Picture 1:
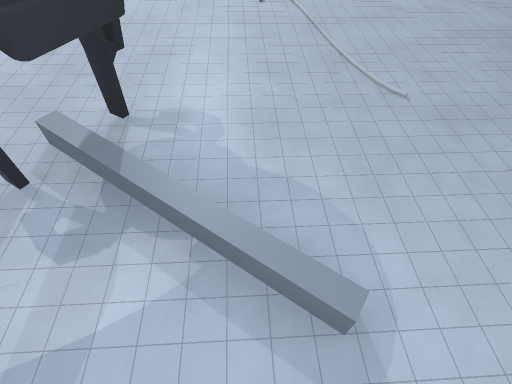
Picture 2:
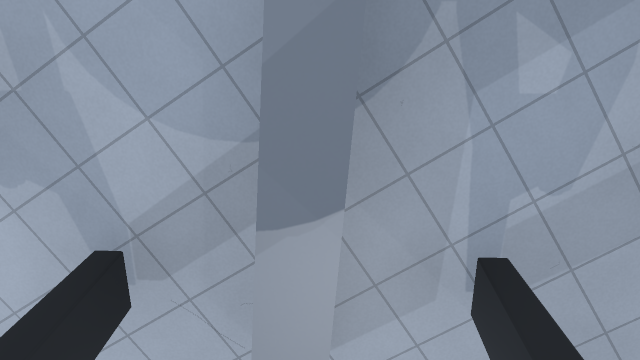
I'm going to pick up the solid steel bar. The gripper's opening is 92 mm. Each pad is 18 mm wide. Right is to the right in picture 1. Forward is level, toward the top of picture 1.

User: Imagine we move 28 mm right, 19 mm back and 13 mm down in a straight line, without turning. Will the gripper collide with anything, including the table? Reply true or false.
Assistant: true
